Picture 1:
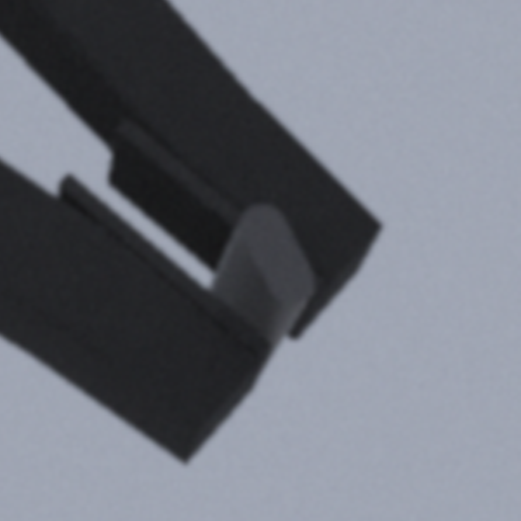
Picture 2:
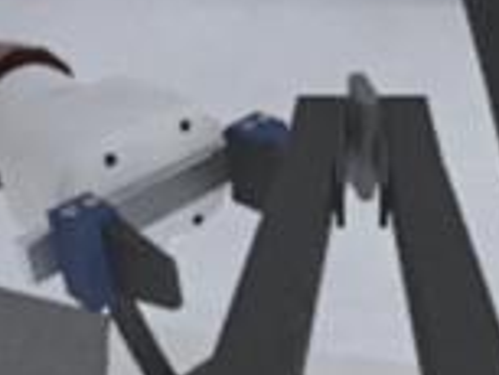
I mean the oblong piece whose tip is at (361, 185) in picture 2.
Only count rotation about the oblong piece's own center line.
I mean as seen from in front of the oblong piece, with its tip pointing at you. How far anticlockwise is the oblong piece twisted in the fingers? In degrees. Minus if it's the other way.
-23
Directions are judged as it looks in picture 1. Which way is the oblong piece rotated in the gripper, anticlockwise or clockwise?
Clockwise
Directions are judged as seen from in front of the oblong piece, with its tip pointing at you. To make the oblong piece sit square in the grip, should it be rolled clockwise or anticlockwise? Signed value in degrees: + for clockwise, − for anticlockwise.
-23
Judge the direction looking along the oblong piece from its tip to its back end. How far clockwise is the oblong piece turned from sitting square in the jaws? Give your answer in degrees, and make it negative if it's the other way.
23
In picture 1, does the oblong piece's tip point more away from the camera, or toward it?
Toward
